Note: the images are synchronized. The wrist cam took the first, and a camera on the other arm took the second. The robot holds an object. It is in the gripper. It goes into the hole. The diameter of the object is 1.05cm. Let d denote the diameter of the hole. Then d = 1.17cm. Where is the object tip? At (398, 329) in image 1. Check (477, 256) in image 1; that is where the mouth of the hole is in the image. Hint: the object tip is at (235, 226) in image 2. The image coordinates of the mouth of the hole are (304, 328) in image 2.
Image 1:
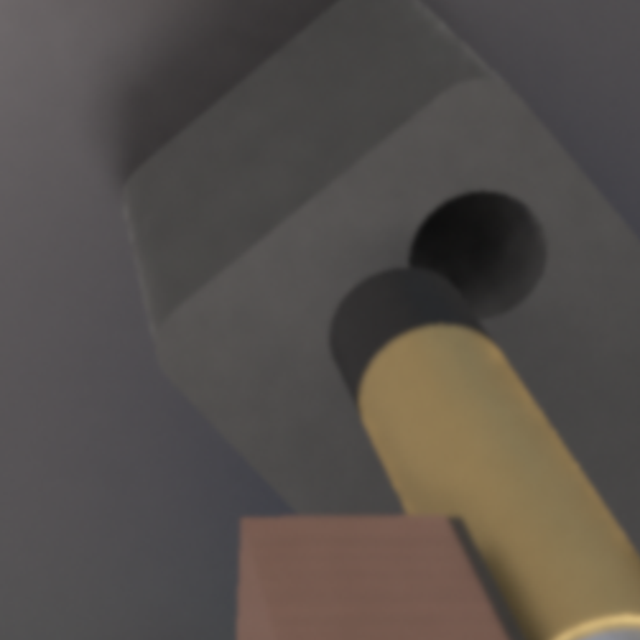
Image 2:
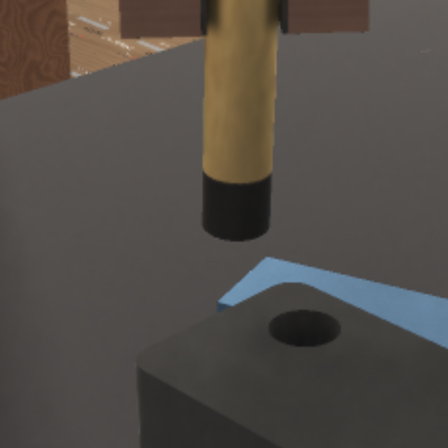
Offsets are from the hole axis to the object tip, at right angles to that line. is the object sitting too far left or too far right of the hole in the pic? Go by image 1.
too far left
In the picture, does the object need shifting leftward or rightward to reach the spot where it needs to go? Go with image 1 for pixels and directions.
It needs shifting rightward.
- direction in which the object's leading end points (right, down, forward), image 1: [-0.04, -0.35, 0.94]
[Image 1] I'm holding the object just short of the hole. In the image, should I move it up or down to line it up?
down
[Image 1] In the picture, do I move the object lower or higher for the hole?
Move it lower in the picture.
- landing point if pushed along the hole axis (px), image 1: (350, 244)
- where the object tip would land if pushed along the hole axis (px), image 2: (236, 326)
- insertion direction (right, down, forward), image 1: [-0.01, -0.31, 0.95]
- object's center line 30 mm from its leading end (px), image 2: (241, 45)
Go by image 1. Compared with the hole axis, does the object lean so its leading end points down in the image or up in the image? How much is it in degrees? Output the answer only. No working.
up, 2°
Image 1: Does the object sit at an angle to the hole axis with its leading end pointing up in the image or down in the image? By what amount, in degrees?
up, 2°
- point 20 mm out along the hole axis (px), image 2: (306, 215)
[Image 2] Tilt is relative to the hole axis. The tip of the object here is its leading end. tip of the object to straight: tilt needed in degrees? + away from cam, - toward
-2°
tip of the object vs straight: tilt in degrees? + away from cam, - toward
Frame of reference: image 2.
+2°
